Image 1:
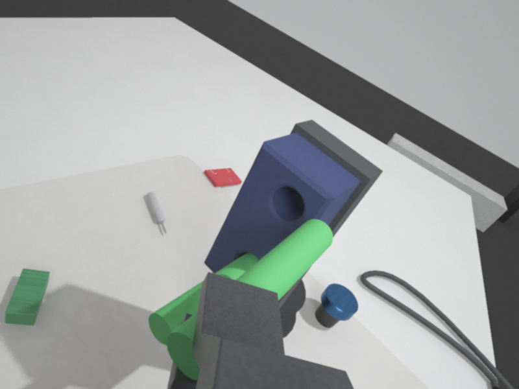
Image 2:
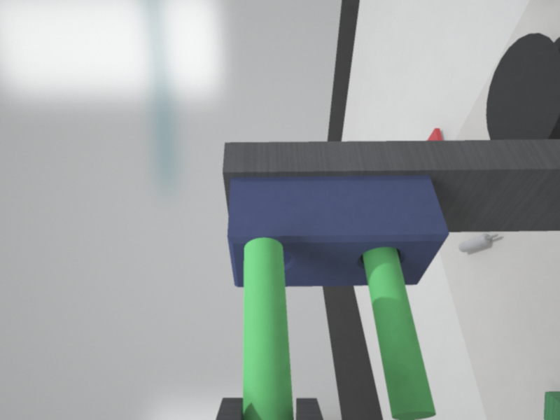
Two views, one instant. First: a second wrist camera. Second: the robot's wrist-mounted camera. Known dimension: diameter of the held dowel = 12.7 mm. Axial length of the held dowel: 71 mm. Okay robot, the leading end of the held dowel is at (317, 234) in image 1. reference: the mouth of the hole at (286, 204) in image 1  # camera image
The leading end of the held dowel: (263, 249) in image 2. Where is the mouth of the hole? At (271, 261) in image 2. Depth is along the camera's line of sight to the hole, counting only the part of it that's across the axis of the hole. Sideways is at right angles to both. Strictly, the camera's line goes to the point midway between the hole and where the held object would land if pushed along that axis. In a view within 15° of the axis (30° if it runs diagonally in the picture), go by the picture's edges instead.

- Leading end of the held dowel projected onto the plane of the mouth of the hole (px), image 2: (263, 233)

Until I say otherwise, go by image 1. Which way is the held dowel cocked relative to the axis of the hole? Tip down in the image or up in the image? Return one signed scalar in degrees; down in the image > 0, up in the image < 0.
-3

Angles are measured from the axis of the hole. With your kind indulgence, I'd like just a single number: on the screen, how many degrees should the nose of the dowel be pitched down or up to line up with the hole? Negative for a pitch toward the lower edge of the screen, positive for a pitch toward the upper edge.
-3°
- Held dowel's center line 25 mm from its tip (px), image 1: (284, 264)
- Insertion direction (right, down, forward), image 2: [-0.02, -0.80, 0.60]
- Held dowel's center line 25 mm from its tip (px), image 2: (265, 320)
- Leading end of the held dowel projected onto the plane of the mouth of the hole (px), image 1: (324, 229)
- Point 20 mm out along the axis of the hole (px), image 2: (272, 311)
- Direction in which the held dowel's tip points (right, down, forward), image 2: [-0.03, -0.76, 0.64]

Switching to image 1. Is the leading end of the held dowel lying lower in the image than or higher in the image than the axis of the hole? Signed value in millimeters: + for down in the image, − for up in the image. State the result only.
16.2

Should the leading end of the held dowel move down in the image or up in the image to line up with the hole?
Up
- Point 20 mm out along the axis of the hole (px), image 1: (258, 220)

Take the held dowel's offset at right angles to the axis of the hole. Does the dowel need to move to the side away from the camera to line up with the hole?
Yes

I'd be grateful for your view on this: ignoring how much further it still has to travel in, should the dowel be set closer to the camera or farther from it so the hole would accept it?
farther
